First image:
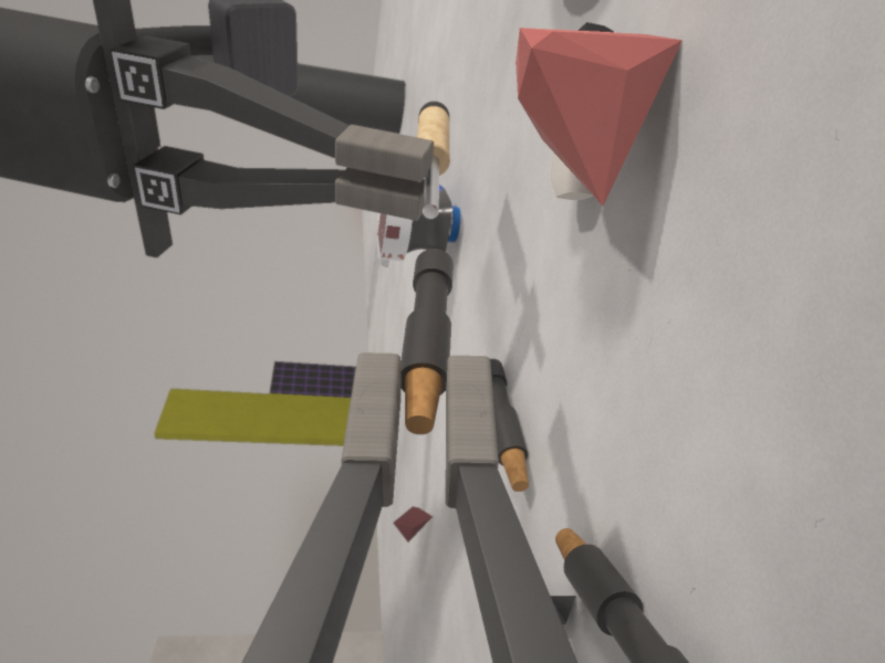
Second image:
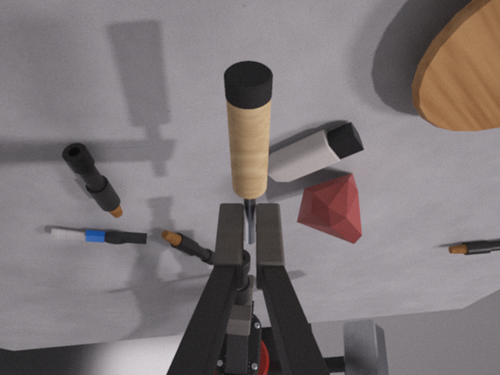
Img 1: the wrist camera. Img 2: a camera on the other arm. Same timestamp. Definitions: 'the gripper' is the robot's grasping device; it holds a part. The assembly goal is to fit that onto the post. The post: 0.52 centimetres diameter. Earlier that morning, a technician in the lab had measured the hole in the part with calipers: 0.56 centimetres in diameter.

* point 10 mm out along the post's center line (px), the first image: (429, 227)
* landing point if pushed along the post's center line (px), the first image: (435, 228)
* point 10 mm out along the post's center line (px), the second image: (250, 250)
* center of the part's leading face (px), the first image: (434, 264)
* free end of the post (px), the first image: (430, 212)
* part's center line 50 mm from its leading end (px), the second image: (239, 296)
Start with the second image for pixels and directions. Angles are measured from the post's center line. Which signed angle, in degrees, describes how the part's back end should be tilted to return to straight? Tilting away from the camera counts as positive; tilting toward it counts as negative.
+2°
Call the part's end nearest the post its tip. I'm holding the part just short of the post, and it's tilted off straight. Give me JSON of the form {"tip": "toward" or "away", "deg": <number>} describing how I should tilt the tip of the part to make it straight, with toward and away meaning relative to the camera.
{"tip": "toward", "deg": 2}
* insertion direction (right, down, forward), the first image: [0.00, -0.61, 0.79]
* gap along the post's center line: 22.3 mm
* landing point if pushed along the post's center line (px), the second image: (238, 236)
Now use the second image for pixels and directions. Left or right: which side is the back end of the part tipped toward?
Left
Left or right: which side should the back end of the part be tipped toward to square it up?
Right
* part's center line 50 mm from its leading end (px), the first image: (423, 381)
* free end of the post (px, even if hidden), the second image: (250, 240)
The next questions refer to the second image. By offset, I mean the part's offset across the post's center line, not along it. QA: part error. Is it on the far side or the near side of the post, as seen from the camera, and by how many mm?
Far side, 2.4 mm
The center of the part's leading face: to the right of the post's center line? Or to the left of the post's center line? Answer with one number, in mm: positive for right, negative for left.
-5.5
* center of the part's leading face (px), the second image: (239, 257)
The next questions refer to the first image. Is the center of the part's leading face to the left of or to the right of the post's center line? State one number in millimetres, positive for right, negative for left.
1.7
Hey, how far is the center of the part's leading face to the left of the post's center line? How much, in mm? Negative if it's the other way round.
-1.7
